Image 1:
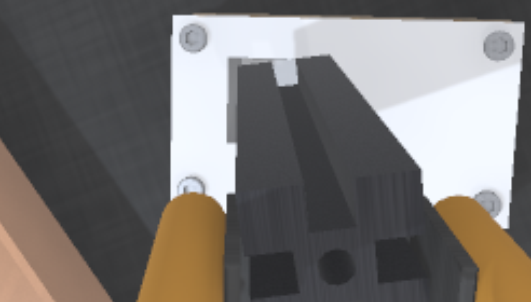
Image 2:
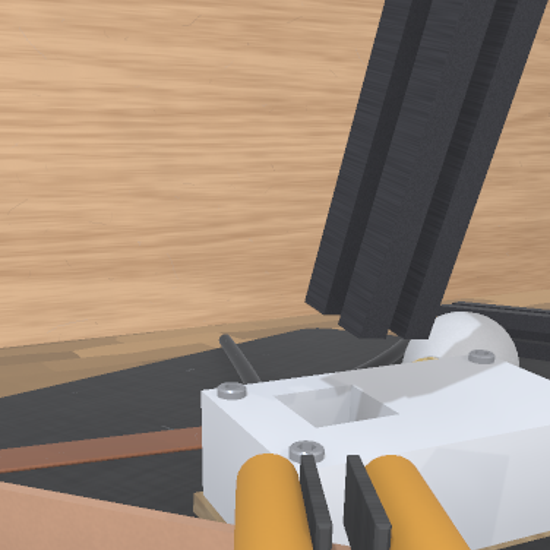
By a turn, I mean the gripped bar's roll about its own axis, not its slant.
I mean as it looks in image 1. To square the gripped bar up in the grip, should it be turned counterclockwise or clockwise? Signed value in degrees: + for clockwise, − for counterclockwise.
8.1
